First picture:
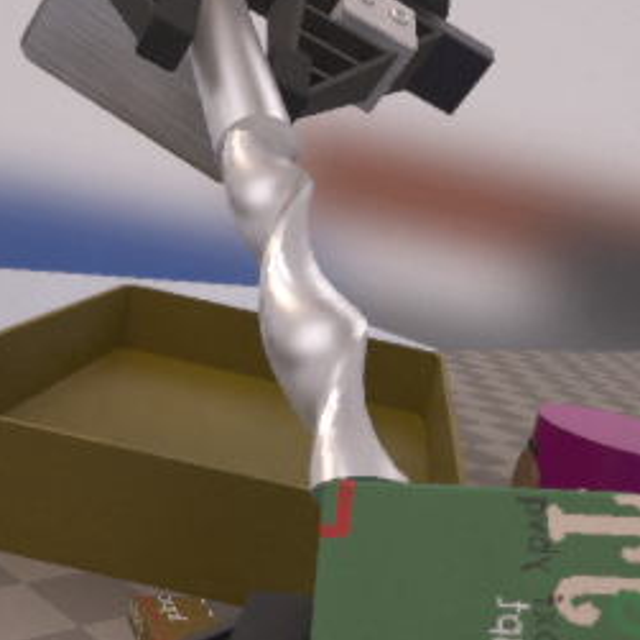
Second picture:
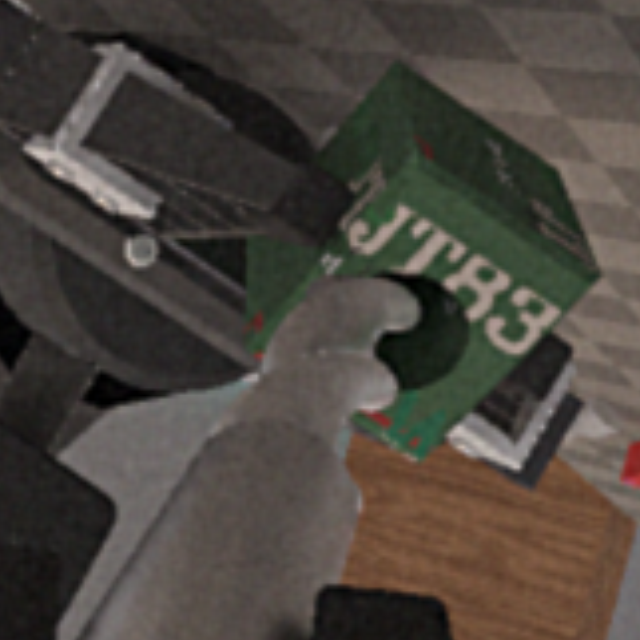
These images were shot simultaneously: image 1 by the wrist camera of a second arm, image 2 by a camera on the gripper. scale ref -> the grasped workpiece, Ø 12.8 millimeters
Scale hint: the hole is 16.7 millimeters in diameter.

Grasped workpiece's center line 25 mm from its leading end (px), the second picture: (338, 355)
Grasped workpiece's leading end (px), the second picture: (363, 302)
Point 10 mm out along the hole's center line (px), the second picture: (405, 374)
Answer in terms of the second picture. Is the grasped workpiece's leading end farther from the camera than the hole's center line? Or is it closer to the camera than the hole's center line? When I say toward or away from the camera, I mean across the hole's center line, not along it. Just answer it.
Closer
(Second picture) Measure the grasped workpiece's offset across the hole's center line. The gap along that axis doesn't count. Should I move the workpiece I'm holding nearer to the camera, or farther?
I should move it farther.
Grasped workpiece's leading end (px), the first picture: (366, 495)
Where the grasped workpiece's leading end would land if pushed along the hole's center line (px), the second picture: (358, 263)
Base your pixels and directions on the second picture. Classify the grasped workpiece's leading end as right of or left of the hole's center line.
Left
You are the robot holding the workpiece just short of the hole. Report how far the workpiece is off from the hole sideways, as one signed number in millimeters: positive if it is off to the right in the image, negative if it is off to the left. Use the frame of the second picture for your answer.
-3.6 mm
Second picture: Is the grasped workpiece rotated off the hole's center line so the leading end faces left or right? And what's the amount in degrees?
7° right
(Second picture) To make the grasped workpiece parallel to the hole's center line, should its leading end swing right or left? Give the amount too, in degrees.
7° left
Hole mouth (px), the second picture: (398, 332)
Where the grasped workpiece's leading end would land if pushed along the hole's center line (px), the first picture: (362, 581)
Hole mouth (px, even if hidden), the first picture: (463, 561)
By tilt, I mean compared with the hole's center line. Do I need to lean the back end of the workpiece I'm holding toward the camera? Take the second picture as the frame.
No.
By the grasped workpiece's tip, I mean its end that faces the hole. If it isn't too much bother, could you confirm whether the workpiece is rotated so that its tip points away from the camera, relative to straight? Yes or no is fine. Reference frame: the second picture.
Yes
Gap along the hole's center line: 9.7 mm
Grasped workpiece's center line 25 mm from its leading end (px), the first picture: (317, 340)
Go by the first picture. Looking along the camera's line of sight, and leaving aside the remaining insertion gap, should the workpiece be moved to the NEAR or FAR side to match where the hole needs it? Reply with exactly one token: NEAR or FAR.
NEAR
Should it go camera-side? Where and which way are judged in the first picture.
Yes.
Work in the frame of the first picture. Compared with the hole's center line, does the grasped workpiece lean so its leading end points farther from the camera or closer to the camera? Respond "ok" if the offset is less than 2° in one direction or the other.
Closer
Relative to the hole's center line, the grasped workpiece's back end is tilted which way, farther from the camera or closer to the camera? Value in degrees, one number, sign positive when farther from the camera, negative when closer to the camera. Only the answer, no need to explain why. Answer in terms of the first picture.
7
